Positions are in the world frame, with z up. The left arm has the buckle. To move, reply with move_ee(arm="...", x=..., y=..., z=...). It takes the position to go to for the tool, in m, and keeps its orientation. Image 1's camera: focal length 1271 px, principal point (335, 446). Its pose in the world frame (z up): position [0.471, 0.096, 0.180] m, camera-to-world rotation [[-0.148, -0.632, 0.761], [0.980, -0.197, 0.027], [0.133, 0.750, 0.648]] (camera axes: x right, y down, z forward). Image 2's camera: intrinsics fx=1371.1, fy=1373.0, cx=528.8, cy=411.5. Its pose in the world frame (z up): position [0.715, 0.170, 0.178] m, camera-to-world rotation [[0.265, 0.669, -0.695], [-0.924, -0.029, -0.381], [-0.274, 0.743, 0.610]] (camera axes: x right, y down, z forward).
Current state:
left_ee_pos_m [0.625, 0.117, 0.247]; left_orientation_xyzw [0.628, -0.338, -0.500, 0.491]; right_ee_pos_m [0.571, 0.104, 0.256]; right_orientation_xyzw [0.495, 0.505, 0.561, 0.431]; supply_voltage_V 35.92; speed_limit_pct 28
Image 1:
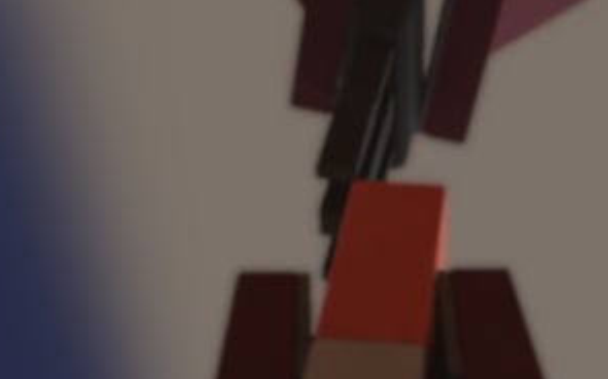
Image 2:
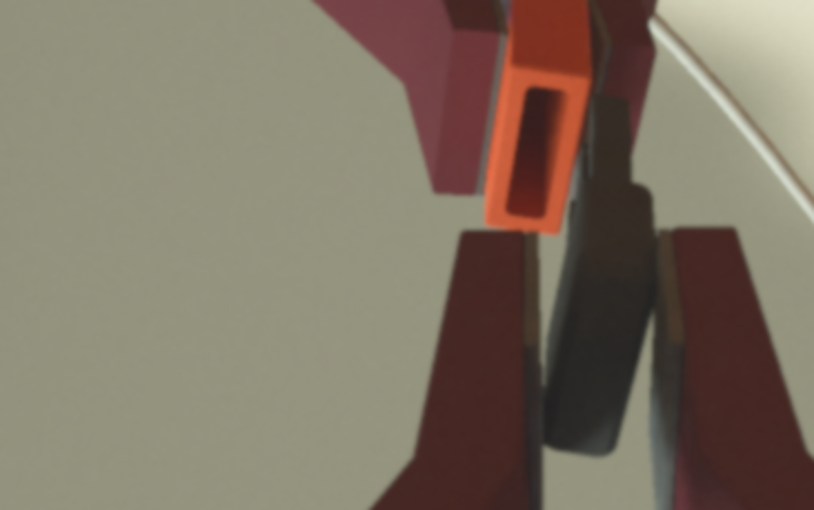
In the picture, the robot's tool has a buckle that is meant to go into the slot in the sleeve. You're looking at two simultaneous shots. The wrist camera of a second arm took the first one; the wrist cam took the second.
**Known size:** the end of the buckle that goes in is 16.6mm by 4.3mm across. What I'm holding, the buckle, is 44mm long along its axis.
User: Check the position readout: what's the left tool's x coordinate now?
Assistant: 0.625
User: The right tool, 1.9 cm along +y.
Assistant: move_ee(arm="right", x=0.571, y=0.123, z=0.256)
